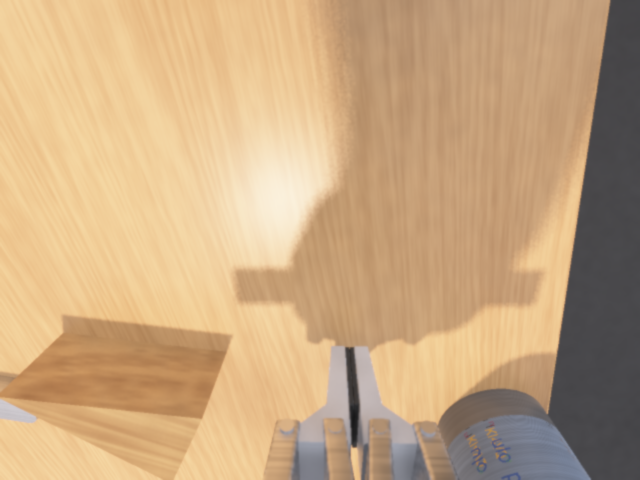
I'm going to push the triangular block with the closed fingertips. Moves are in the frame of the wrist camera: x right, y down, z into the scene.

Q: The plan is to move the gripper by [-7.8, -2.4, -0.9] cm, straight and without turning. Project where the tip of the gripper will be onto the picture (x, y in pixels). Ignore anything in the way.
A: [157, 316]

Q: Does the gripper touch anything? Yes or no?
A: No

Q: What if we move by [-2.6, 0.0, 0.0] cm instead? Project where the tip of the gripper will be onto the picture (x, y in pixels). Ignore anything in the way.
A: [288, 367]
